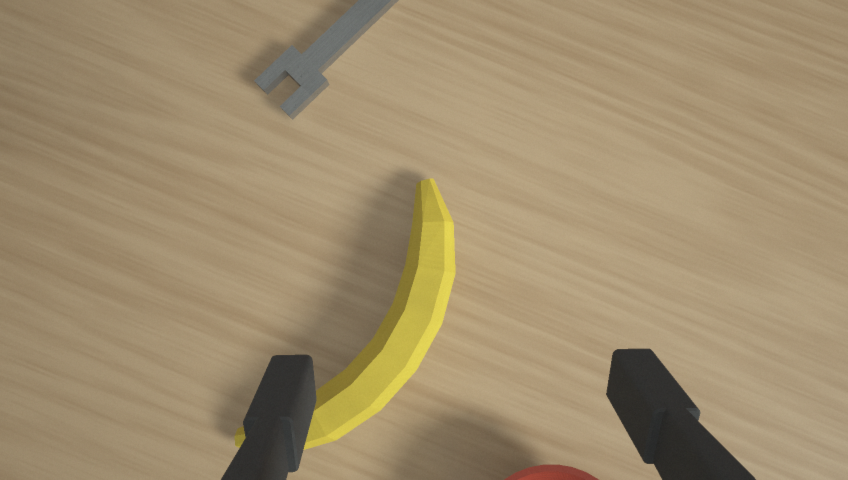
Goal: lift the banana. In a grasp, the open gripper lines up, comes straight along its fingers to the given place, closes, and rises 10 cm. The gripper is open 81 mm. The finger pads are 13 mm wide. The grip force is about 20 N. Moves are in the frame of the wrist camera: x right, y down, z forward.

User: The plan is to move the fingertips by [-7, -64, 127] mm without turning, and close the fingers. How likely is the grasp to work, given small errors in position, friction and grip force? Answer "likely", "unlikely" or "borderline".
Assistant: unlikely

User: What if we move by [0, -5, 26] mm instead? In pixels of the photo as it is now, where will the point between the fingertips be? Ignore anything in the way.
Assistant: [456, 338]

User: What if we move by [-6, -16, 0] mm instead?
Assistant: [440, 319]
